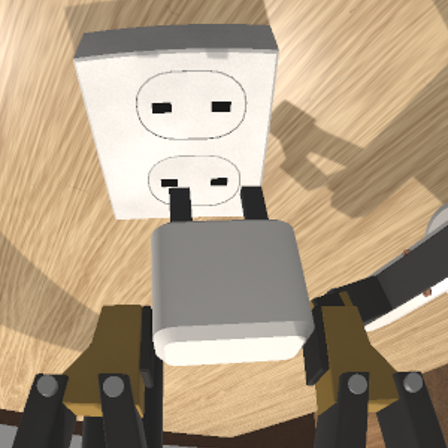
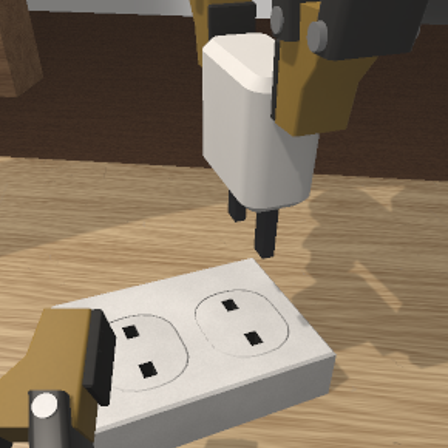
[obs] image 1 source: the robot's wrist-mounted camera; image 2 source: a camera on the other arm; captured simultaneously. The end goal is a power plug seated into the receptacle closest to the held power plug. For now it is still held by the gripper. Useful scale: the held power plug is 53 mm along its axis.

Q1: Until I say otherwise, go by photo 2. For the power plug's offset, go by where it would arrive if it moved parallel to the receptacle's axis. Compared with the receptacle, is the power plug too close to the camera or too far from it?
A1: Too close

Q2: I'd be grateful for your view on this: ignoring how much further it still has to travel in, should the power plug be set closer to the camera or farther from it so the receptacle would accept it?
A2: farther

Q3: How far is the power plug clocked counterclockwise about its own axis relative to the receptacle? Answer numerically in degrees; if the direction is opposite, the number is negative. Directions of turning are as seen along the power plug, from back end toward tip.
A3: -2

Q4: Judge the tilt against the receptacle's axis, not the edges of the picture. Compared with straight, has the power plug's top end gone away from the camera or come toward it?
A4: Toward

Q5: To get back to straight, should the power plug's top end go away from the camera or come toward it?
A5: Away

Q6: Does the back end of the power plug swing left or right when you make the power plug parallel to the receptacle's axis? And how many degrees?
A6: left, 1°

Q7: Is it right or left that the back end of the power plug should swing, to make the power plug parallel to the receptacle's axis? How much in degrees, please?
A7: left, 1°

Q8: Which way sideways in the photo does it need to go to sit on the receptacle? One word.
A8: left

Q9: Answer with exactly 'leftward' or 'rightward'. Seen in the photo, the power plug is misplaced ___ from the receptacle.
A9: rightward

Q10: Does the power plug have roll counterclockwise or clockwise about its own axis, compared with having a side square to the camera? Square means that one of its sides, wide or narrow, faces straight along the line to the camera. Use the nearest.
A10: counterclockwise
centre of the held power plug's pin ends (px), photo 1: (215, 189)
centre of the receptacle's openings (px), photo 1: (191, 106)
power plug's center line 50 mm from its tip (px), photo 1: (232, 339)
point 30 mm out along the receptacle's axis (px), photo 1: (192, 159)
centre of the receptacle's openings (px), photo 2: (241, 321)
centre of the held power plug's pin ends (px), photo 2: (249, 234)
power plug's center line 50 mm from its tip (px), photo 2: (260, 67)
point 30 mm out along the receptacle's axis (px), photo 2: (243, 256)
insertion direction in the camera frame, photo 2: [-0.01, 0.74, 0.67]
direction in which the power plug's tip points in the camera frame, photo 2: [-0.03, 0.70, 0.71]
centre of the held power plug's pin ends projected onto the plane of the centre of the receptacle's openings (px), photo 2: (245, 332)
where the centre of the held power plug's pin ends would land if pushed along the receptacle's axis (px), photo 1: (210, 109)
